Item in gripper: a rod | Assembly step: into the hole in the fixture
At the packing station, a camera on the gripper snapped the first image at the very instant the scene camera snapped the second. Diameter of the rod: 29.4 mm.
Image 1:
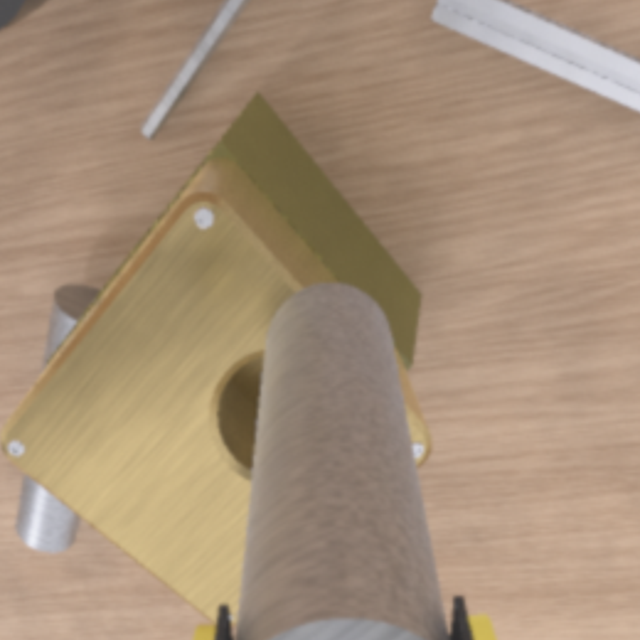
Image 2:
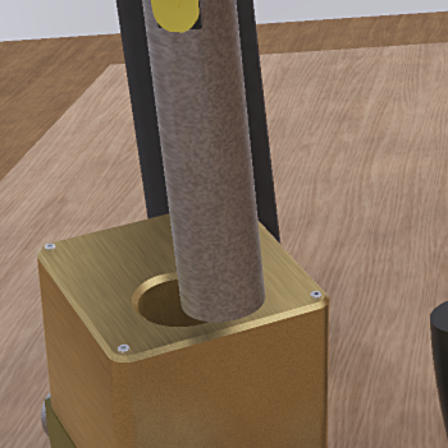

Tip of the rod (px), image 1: (328, 350)
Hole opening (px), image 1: (278, 421)
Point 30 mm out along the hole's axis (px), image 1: (278, 468)
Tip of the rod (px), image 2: (223, 300)
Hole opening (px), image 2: (182, 298)
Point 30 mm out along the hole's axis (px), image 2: (179, 227)
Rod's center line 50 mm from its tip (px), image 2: (208, 172)
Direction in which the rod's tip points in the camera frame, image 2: [0.05, 0.87, 0.48]
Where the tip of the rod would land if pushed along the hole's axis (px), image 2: (224, 326)
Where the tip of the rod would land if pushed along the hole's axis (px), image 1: (326, 337)
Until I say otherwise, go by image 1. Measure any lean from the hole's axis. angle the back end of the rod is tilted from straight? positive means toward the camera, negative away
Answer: -5°
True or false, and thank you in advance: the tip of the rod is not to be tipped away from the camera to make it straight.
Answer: False
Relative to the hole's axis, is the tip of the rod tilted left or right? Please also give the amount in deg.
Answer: Right, 2°
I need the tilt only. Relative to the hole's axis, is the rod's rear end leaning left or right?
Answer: Left
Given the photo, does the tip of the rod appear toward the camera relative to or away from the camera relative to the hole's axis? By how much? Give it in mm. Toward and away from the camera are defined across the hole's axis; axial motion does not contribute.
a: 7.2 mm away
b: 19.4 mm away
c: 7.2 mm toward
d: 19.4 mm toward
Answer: d
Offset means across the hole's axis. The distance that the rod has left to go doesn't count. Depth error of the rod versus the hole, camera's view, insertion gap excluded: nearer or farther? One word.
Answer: nearer
